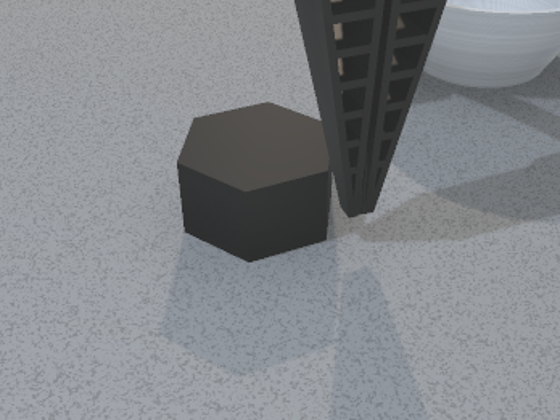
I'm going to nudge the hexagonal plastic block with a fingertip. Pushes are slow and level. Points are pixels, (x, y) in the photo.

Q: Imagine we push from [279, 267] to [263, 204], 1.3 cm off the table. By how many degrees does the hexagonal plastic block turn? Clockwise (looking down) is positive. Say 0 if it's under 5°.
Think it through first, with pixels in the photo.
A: In the photo, it goes mostly up.
The center of mass is at [259, 178]. Projected to the push's height, it's at [259, 189].
The push's line passes through the center of mass.
Pushing up, through the center of mass, slides it with almost no turn.
Answer: 0
